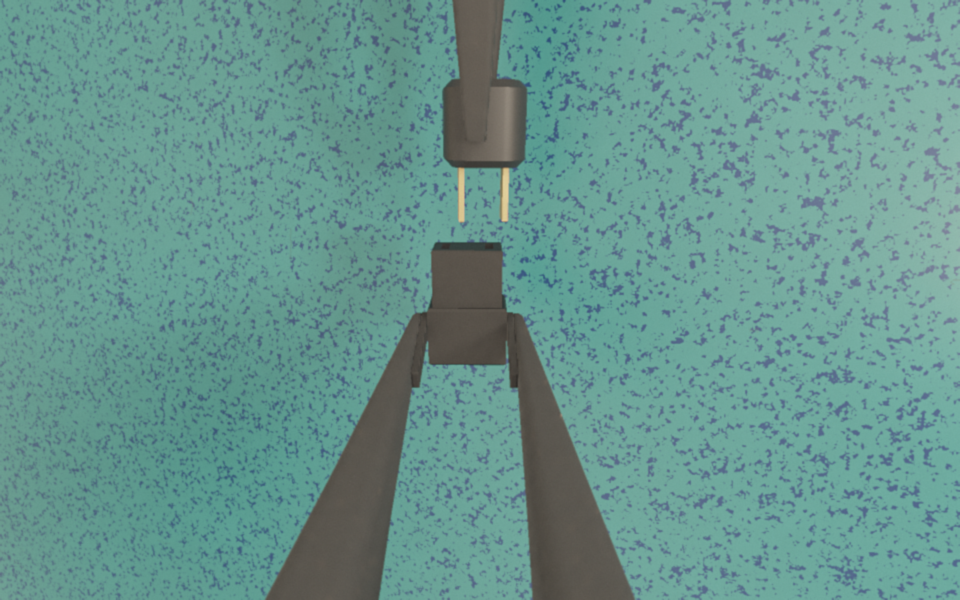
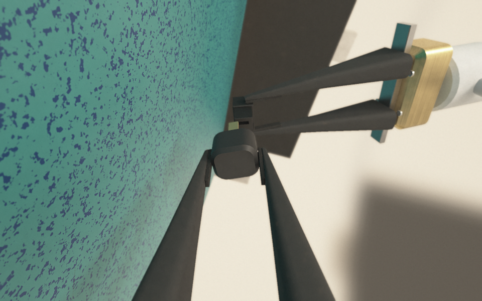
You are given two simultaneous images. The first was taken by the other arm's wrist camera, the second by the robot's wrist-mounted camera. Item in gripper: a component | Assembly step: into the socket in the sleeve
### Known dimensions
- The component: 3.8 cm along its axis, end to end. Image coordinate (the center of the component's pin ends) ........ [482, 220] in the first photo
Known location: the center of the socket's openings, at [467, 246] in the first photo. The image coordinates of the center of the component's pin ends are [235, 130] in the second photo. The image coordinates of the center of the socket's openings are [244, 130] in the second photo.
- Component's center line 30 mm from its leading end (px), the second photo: [235, 156]
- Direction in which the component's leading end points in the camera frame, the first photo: [-0.01, 0.95, 0.32]
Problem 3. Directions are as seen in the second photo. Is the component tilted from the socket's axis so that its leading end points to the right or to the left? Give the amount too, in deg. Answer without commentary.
0 degrees
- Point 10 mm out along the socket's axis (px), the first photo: [467, 211]
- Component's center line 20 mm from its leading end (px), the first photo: [482, 150]
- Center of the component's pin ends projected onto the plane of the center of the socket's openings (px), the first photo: [482, 242]
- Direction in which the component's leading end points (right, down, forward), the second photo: [-0.01, -0.56, 0.83]
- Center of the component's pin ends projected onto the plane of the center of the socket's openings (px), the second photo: [235, 126]
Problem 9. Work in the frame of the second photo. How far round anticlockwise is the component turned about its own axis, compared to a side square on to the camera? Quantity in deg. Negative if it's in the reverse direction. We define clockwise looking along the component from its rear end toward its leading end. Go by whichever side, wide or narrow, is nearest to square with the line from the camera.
12
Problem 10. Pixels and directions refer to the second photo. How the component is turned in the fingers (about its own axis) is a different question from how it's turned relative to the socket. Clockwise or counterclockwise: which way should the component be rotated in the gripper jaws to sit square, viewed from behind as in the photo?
Clockwise
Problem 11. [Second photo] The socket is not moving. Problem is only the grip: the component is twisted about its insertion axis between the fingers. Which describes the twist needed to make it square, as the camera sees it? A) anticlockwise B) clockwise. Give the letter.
B
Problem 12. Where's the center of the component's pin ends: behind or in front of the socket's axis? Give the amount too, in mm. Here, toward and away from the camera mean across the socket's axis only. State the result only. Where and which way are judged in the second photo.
In front, 3.8 mm
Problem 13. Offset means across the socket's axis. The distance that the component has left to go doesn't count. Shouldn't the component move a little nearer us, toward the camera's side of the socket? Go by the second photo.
No
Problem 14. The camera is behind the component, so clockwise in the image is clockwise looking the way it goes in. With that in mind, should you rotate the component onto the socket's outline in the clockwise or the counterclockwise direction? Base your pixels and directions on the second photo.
Rotate it in the clockwise direction.
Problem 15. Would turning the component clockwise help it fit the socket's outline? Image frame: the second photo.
Yes.
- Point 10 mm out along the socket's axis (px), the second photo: [244, 138]
